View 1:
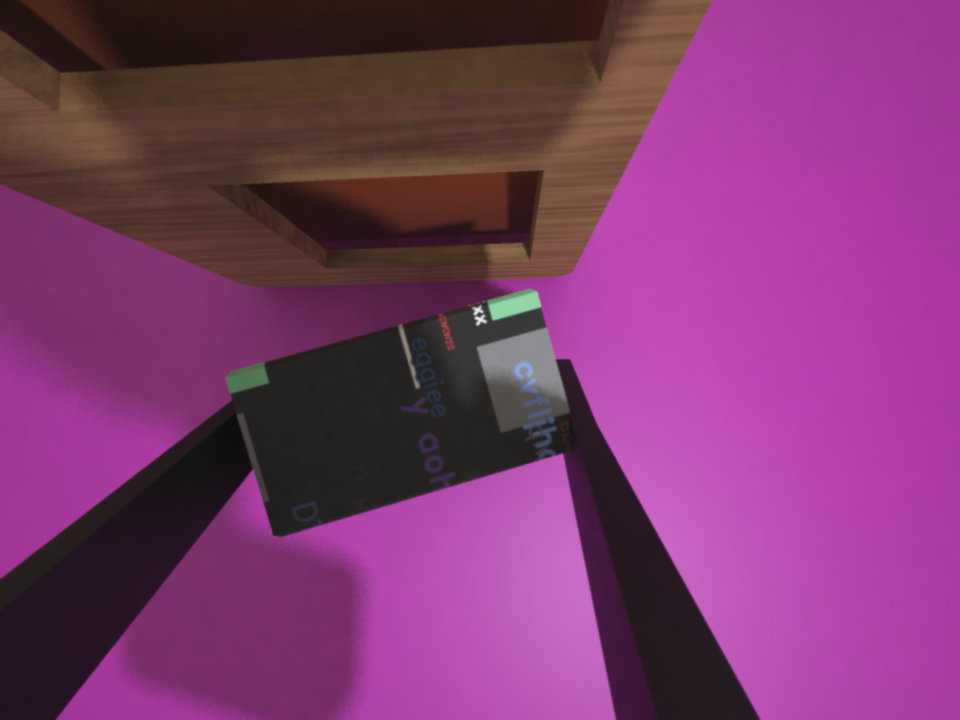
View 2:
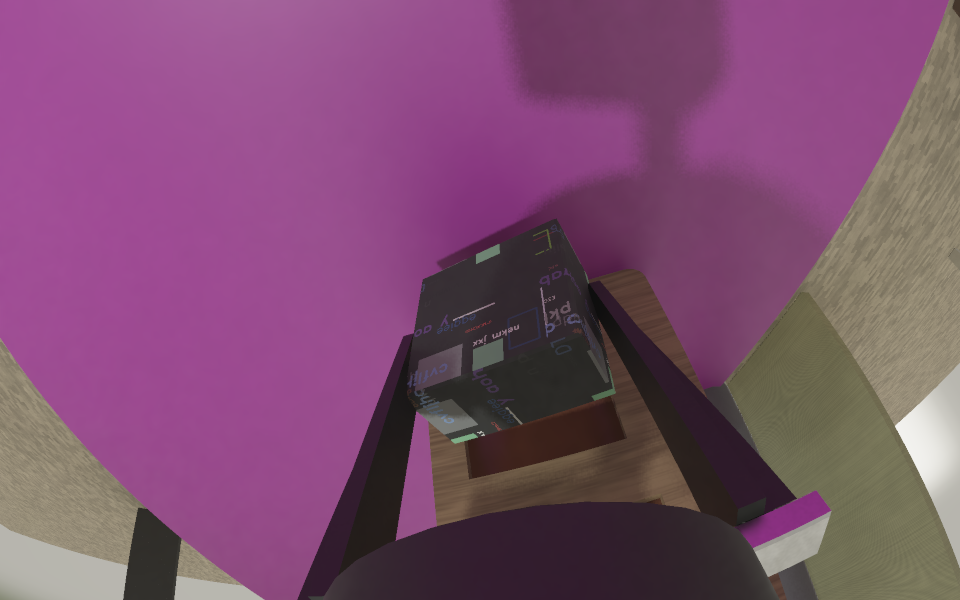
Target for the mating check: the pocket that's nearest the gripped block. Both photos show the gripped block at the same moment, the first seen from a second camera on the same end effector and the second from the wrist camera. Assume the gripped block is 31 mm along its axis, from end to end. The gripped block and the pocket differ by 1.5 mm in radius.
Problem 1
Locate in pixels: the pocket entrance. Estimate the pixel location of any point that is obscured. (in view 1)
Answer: (406, 232)
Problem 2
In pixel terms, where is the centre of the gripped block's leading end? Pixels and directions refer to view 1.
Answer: (398, 333)
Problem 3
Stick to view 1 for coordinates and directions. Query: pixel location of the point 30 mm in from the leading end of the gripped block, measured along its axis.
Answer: (432, 453)
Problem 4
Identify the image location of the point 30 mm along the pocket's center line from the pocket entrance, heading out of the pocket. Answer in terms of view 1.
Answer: (408, 357)
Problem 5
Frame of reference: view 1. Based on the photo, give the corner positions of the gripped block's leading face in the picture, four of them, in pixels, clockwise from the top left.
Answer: (231, 371), (530, 288), (499, 310), (313, 362)
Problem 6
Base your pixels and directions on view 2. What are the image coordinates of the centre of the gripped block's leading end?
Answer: (527, 356)
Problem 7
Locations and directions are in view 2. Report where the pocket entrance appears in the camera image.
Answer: (532, 393)
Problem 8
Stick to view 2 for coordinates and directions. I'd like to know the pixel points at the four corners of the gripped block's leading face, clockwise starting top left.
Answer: (464, 328), (586, 279), (613, 393), (458, 442)
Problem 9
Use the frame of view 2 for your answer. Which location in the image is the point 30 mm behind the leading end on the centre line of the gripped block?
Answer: (486, 303)
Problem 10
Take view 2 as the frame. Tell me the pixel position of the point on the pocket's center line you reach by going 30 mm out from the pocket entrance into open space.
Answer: (517, 351)
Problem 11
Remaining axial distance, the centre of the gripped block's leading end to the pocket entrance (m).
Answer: 0.0241 m
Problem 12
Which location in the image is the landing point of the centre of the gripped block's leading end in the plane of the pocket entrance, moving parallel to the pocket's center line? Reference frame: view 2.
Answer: (537, 389)
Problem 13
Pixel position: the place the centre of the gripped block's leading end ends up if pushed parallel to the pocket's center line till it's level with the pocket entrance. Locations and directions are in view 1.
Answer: (397, 234)
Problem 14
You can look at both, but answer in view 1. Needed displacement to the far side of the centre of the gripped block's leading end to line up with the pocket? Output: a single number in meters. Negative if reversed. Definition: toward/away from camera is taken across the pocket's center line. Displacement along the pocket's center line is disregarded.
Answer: -0.0016
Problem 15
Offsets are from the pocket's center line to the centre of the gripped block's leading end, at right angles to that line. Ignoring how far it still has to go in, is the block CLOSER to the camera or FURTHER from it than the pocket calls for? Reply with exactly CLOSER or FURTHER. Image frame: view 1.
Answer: FURTHER
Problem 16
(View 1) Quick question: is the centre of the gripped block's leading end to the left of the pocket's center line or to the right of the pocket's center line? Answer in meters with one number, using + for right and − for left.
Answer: -0.0023
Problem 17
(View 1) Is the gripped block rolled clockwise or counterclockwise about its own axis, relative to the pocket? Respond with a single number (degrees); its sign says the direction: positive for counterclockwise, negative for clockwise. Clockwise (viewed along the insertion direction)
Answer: -6.2
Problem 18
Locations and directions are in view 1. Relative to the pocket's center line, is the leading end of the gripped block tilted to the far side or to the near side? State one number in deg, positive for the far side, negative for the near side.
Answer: -4.1
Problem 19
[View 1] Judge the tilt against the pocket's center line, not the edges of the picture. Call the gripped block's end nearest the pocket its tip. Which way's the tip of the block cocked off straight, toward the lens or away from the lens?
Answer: Toward
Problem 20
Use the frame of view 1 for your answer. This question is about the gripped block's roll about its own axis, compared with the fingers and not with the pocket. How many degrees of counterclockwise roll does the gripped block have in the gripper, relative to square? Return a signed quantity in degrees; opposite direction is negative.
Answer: -7.1
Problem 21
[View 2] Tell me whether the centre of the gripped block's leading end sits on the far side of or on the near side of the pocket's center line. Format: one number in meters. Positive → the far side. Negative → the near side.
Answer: 0.0010
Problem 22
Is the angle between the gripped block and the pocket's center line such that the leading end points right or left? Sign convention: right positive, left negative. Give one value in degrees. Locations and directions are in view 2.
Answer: 13.5
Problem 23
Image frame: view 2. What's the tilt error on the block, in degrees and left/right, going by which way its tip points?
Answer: 13.5° right
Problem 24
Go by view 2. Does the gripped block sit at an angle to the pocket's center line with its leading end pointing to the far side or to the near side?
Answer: near side
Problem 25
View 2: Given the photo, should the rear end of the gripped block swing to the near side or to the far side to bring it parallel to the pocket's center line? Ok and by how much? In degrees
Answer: near side, 8.1°
